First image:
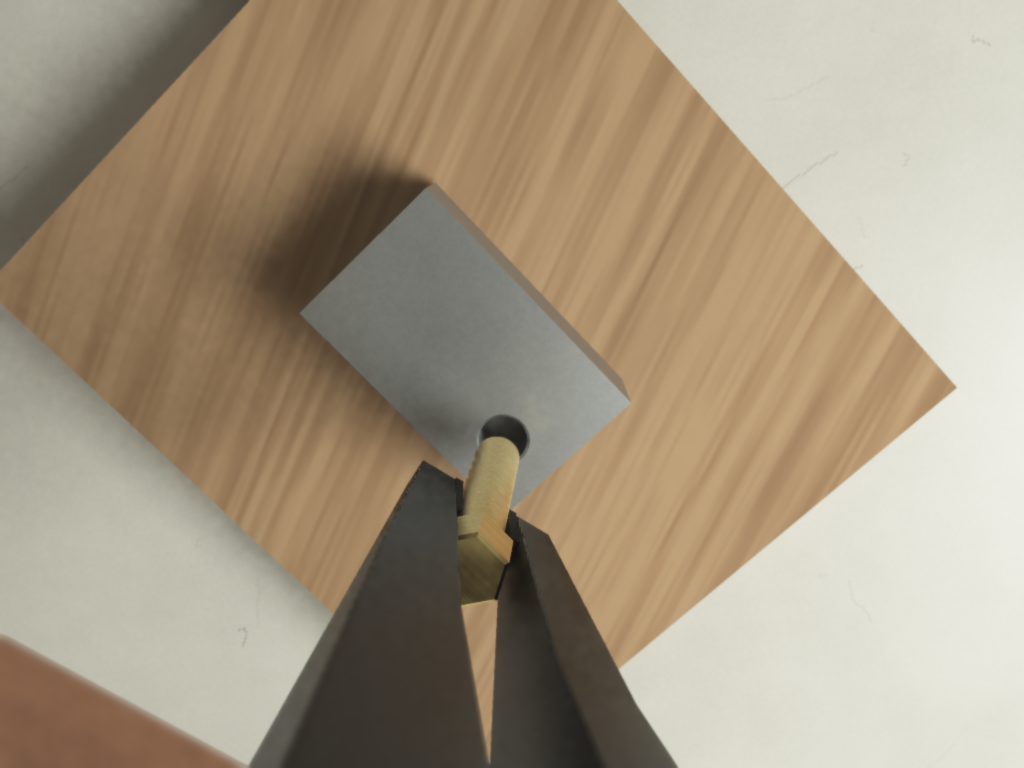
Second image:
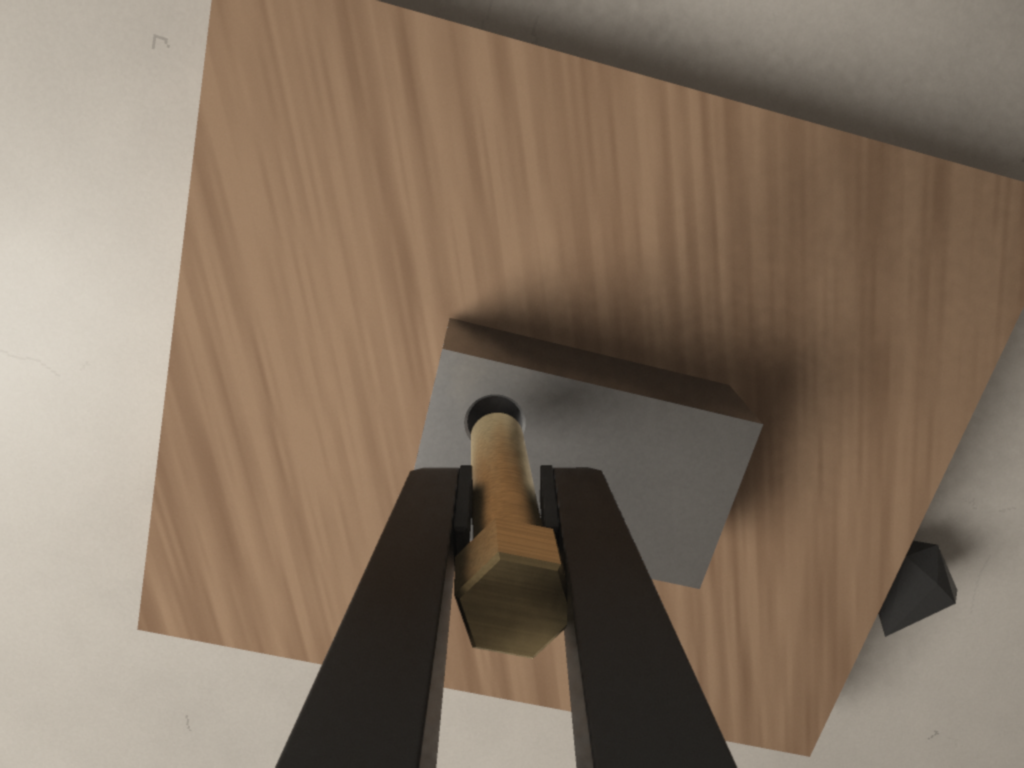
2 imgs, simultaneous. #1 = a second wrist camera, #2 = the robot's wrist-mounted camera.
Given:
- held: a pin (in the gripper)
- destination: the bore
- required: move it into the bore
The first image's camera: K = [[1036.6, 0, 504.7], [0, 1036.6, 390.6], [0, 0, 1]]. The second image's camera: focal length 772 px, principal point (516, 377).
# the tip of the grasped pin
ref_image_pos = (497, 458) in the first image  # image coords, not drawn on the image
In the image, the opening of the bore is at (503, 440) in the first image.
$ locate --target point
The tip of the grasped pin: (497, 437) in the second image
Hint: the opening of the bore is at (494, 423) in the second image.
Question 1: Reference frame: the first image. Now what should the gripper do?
Tilt the pin's rear end 3° right, pivoting on its tip. Shift the pin 0.8 mm right and 0.8 mm towards the camera. Then slide it straight in.
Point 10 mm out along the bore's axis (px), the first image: (501, 456)
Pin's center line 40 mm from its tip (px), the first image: (472, 549)
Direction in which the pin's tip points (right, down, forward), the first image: [0.08, -0.27, 0.96]
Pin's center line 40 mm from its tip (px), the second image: (512, 570)
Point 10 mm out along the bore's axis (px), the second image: (494, 448)
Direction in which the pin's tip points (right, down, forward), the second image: [-0.06, -0.27, 0.96]
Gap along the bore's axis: 8.7 mm
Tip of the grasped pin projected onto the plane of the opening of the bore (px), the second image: (497, 417)
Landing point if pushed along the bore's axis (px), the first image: (498, 444)
